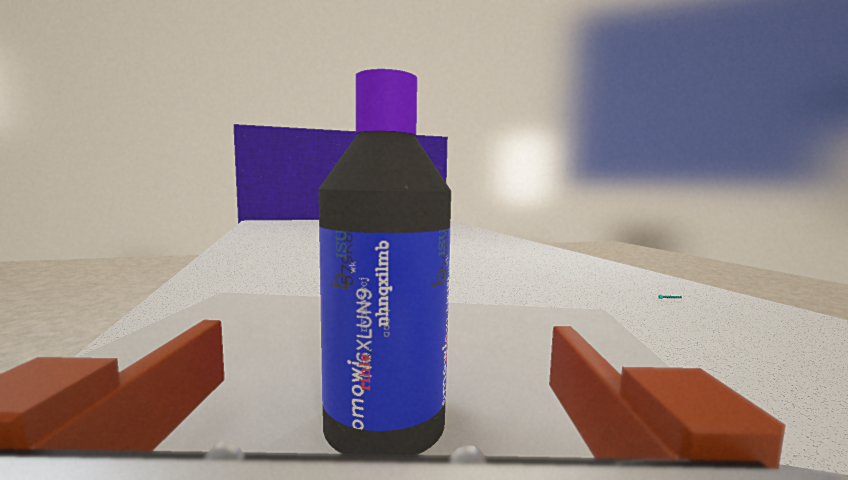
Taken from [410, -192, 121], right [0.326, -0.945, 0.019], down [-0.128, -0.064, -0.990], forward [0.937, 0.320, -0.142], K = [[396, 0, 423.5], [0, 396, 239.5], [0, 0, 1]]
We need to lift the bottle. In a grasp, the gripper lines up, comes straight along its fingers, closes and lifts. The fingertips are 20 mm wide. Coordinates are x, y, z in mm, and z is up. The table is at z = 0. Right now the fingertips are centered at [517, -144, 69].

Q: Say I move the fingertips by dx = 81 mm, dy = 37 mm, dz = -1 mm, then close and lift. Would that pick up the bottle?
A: Yes.

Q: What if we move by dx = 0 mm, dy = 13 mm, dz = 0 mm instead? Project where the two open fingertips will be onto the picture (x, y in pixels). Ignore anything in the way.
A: [194, 343] and [508, 348]

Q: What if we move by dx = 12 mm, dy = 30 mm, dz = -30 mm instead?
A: [192, 401] and [460, 405]

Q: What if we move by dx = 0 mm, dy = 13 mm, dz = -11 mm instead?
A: [195, 375] and [505, 380]

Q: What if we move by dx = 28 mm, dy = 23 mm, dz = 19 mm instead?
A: [232, 264] and [491, 269]
